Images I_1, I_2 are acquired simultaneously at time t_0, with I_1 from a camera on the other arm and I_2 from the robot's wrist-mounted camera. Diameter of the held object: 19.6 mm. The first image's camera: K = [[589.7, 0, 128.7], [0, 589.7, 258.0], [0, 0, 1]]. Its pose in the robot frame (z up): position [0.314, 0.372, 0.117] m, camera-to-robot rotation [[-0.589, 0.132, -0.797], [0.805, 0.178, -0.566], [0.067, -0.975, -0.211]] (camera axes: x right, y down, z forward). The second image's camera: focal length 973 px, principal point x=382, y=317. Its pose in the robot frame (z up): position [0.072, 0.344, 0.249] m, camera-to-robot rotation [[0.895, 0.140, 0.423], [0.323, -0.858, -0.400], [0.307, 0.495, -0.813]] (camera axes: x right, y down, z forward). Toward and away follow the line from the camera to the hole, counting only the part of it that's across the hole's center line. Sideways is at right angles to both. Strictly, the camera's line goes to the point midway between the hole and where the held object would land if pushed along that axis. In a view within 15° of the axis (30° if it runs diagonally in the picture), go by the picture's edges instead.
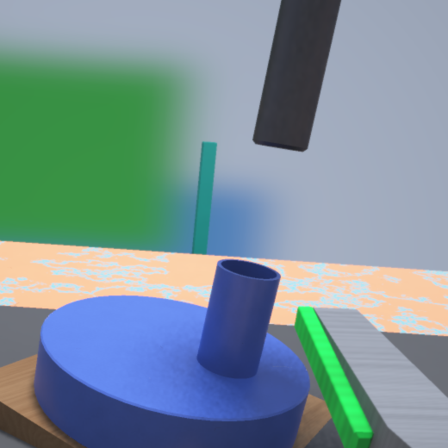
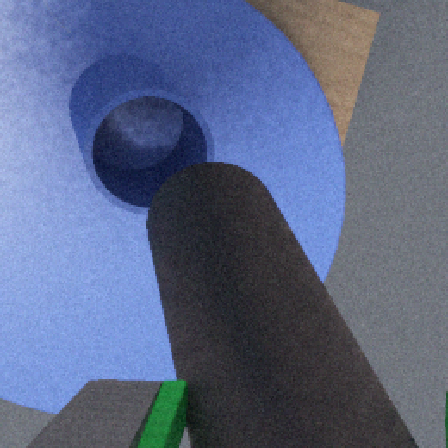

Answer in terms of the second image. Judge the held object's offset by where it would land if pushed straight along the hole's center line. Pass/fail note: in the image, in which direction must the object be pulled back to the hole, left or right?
Left
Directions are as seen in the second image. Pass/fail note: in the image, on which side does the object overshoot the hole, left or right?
Right
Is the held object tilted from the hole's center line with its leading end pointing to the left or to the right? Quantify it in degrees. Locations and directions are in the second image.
4° right
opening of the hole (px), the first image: x=248, y=269
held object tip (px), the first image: x=278, y=147
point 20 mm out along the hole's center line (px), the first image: x=260, y=218
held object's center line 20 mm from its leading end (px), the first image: x=291, y=90
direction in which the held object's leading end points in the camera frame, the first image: [-0.16, 0.96, 0.21]
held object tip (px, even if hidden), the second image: x=212, y=222
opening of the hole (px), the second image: x=150, y=153
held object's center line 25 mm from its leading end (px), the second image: x=237, y=286
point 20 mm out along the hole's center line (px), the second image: x=166, y=181
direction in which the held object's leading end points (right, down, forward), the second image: [-0.28, -0.42, 0.87]
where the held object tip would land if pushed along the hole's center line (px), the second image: x=165, y=147
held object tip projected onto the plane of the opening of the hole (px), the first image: x=250, y=271
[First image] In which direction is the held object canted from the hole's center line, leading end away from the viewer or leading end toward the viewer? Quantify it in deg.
4° toward
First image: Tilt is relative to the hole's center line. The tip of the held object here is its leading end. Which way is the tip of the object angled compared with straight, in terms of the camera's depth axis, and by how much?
Toward the camera, 4°
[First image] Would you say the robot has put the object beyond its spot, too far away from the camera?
No
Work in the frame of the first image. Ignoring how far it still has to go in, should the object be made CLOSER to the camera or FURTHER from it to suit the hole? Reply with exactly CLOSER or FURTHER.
FURTHER
